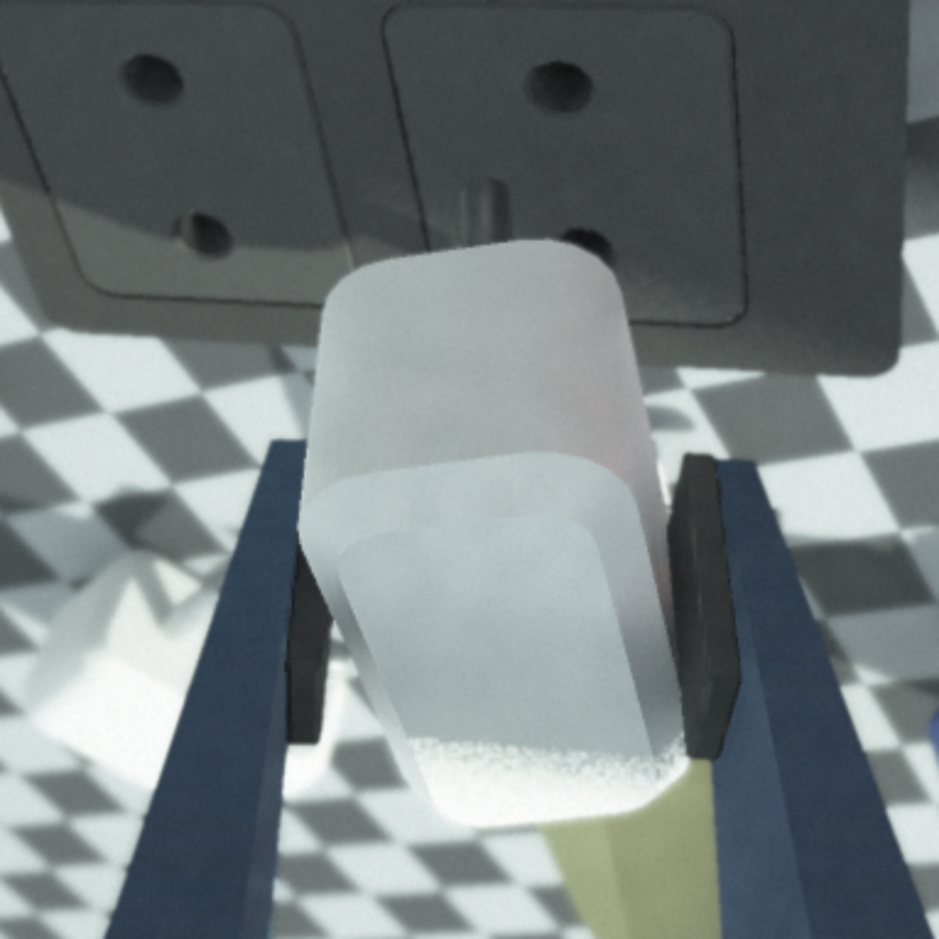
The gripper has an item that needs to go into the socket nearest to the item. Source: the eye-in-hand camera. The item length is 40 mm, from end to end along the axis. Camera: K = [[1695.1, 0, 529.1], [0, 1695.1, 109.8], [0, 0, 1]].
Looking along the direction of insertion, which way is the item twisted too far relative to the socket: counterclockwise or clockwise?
counterclockwise
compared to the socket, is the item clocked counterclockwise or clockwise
counterclockwise
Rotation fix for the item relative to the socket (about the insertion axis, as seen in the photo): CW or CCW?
CW
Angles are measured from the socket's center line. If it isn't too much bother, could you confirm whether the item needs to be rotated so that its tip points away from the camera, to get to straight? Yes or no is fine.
No
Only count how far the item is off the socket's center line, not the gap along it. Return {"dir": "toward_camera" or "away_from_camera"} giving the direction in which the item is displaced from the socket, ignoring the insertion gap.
{"dir": "away_from_camera"}
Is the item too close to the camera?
No.
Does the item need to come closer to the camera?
Yes.
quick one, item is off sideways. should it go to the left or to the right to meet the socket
to the right
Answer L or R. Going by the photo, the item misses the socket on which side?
L
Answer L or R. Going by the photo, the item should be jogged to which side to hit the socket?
R
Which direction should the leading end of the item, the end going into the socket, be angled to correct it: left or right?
right
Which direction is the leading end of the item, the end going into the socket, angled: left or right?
left
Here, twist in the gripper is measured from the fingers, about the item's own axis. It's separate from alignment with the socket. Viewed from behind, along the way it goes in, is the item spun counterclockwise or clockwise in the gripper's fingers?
counterclockwise
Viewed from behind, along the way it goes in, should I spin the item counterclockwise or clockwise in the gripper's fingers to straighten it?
clockwise
